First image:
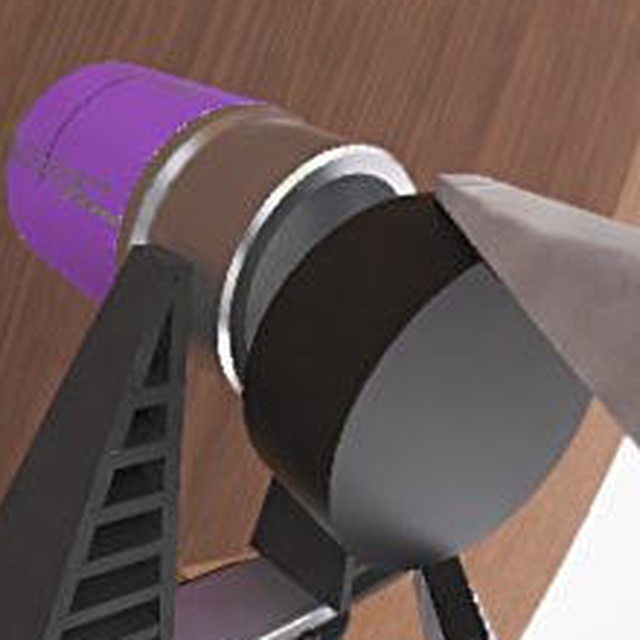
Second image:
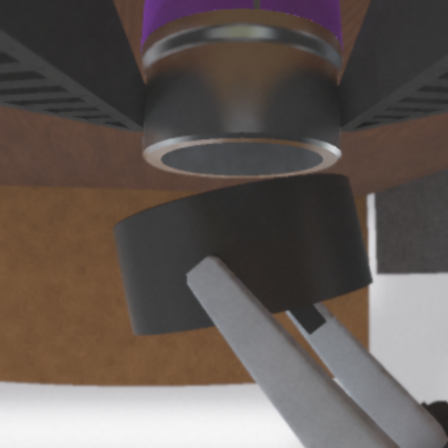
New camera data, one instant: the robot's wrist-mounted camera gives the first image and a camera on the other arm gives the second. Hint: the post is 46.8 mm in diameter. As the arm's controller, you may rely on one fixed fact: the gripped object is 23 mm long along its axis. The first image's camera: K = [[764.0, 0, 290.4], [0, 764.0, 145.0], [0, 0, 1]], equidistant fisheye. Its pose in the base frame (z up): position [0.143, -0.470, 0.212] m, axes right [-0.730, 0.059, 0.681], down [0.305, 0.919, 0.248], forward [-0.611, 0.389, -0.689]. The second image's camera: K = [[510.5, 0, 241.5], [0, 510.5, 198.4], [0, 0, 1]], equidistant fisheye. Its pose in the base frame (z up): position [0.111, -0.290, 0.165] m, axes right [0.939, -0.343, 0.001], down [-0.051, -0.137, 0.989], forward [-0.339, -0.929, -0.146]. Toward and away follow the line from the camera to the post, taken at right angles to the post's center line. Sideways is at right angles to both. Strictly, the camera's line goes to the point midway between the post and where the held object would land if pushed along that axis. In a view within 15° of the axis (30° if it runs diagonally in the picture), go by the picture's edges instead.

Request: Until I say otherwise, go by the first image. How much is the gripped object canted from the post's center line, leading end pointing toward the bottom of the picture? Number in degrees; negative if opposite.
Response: -6
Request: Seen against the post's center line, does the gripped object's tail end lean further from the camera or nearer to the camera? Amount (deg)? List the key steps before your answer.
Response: If it were straight, the gripped object would be seen about 59° from end-on
It's seen about 49° from end-on
Its tail end leans 59 - 49 = 10° nearer to the camera, so its leading end points further from the camera
Answer: Nearer, 10°
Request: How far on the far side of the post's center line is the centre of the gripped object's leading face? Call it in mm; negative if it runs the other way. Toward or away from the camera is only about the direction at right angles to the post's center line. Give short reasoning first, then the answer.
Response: The first image: leading end at (389, 351), post at (335, 287)
The second image: leading end at (231, 207), post at (242, 161)
Let g be the gap along the axis, d the offset away from the first image's camera, and s the offset downward in the first image
s ≈ 5.3 mm
In the first image it looks 12.2 mm out along the axis: 0.8 g + 0.59 d - 0.02 s = 12.2
In the second image it looks -2.3 mm across the axis (right is positive): -0.91 d + 0.41 s = -2.3
Solving: g = 11.8 mm, d = 4.9 mm
Answer: 4.9
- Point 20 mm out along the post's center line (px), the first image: (434, 334)
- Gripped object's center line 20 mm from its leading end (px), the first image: (476, 412)
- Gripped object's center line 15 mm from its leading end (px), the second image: (246, 274)
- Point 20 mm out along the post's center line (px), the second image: (242, 246)
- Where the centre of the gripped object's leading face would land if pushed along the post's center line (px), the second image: (231, 155)
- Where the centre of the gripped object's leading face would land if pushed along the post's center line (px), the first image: (336, 324)
